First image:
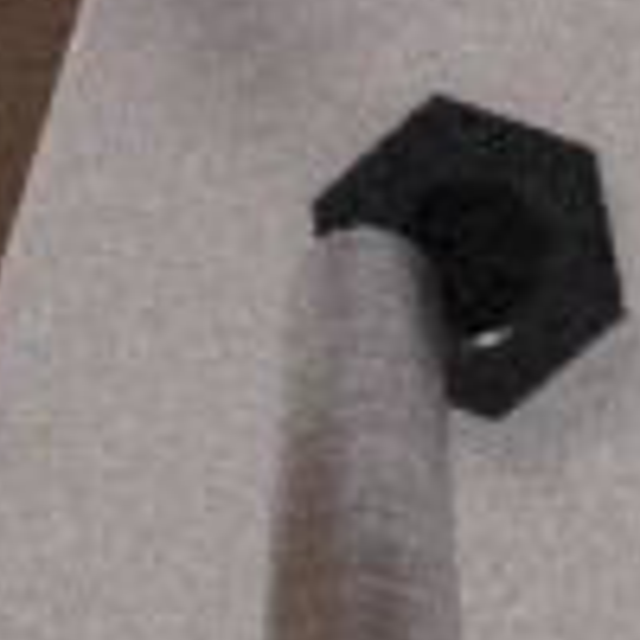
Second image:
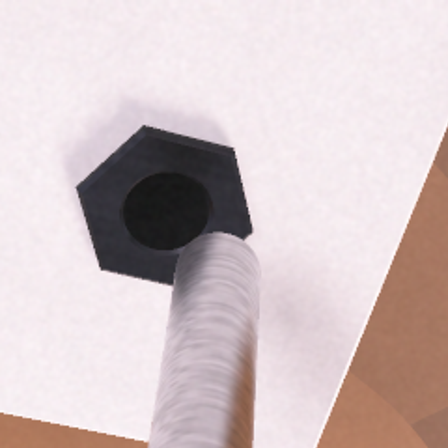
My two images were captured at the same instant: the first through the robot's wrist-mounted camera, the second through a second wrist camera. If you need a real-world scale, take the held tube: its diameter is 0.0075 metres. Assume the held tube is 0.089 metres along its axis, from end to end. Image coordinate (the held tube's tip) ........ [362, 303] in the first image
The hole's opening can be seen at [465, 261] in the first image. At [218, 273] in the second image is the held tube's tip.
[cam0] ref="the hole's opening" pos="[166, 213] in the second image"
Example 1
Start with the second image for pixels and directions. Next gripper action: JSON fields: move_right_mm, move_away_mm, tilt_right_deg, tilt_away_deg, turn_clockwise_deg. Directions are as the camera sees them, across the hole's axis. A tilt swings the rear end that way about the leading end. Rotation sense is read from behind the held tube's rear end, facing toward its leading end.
{"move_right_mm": -3.4, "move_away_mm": -0.2, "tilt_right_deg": 7, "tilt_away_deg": 10, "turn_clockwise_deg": 0}
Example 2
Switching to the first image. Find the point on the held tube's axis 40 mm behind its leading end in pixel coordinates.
[362, 623]
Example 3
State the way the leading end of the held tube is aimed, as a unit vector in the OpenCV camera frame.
[0.03, -0.38, 0.92]
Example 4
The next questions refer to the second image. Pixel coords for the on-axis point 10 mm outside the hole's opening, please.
[177, 266]
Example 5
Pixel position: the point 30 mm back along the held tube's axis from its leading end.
[203, 421]
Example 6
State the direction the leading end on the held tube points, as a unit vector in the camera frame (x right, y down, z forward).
[0.01, -0.49, 0.87]
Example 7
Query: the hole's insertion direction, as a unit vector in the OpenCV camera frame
[-0.14, -0.61, 0.78]
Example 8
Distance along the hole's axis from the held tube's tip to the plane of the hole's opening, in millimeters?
12 mm
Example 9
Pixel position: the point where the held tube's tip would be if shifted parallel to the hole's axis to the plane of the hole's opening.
[203, 207]
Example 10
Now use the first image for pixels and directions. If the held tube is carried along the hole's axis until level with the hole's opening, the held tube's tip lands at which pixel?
[398, 267]
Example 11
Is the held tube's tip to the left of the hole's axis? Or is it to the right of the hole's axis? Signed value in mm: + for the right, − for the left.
-3
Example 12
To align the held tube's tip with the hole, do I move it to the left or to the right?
Right
